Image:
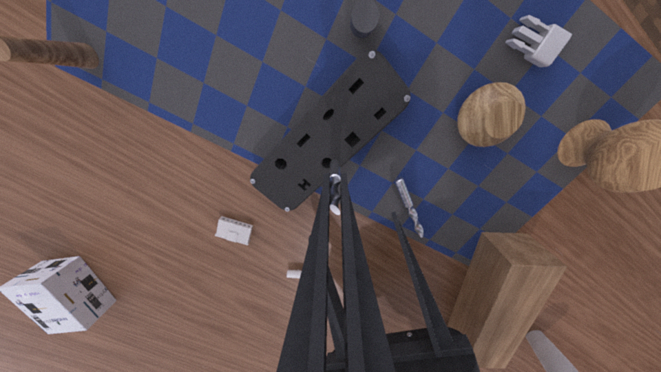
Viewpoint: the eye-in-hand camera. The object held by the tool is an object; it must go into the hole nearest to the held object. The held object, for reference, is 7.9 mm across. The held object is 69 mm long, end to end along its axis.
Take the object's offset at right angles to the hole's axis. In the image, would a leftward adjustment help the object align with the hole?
Yes
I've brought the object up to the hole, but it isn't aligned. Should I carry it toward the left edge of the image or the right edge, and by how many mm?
The left edge, 6 mm
